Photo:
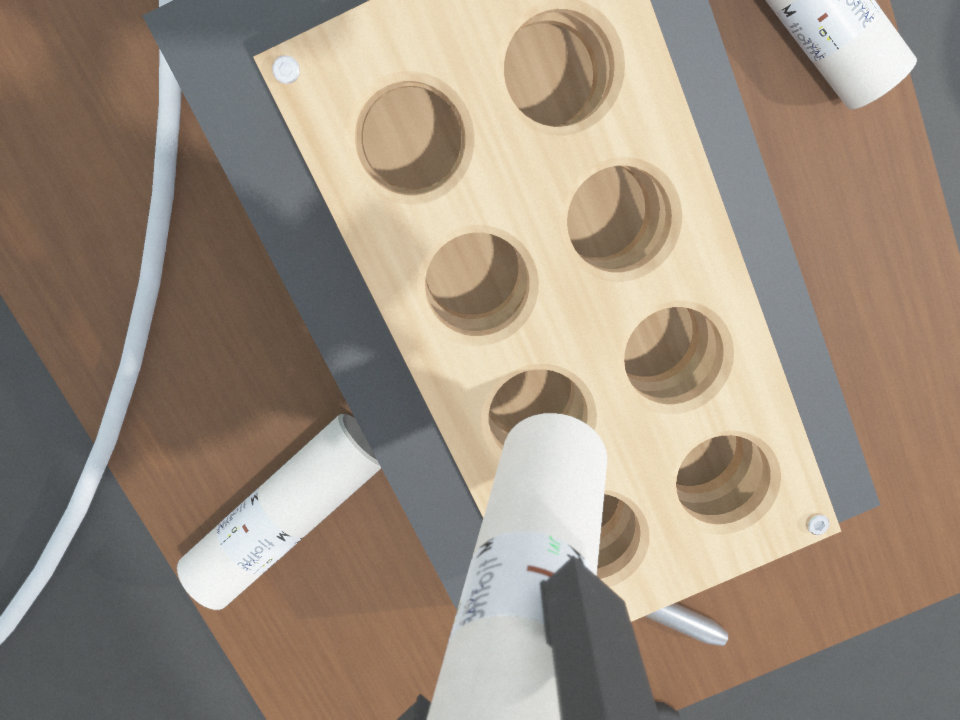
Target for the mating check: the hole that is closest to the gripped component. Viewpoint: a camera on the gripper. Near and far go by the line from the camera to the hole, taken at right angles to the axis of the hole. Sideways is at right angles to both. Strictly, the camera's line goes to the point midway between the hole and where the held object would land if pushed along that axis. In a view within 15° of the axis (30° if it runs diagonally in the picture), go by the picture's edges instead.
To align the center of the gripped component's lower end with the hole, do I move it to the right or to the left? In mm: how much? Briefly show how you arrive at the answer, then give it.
Tip at [555, 454], hole at [539, 419]
Gap along the axis ≈ 22.5 mm
Pushed straight in, it lands at [541, 422]
Its miss has a component of 1.7 px to the right
Scale that way ≈ 3.91 px/mm
Offset = 1.7 / 3.91 = 0.4 mm
Final answer: 0.4 mm left

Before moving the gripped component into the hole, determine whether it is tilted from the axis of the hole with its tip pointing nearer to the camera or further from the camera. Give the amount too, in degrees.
9 degrees nearer

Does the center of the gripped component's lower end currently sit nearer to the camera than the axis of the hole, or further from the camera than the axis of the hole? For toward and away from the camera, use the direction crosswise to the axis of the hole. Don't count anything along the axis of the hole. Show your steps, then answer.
Tip at [555, 454], hole at [539, 419]
Gap along the axis ≈ 22.5 mm
Pushed straight in, it lands at [541, 422]
Its miss has a component of 3.1 px further from the camera
Scale that way ≈ 3.66 px/mm
Offset = 3.1 / 3.66 = 0.8 mm
Final answer: further

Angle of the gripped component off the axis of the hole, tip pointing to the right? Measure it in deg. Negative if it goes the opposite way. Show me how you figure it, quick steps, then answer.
Tip at [555, 454]
50 mm back along its center line: [524, 617]
If it were straight, that would be at [598, 561]
The difference has a component of 90.8 px to the left
At about 5.68 px/mm, that's 90.8 / 5.68 = 16.0 mm
Its tail end leans asin(16.0 / 50) = 19° that way, so its tip points to the right
Final answer: 19
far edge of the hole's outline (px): [556, 462]
